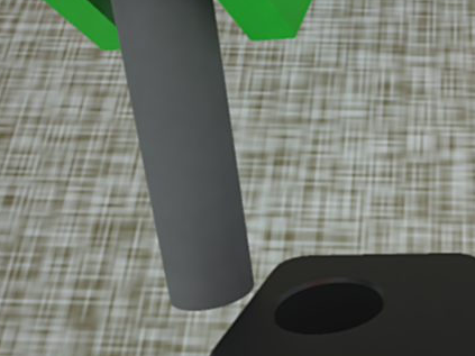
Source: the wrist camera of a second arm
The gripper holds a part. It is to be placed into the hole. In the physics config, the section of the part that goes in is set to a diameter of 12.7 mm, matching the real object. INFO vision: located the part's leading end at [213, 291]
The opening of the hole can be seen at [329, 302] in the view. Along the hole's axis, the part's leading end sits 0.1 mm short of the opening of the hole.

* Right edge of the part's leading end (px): [254, 283]
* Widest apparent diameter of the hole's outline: 110 px
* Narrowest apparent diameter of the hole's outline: 51 px
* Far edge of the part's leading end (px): [214, 275]
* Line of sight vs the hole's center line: 62.2 degrees
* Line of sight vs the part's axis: 65.5 degrees
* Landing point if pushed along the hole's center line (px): [213, 291]

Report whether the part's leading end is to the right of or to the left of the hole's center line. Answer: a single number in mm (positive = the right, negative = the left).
-16.8

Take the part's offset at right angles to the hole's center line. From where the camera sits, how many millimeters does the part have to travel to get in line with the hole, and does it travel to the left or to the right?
16.8 mm, to the right

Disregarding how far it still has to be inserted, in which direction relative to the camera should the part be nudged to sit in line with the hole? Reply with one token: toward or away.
toward

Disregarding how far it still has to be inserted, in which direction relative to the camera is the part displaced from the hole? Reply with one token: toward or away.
away

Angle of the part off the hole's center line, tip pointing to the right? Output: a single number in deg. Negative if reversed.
0.0

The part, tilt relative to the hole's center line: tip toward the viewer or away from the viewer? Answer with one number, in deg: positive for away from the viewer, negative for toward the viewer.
0.0
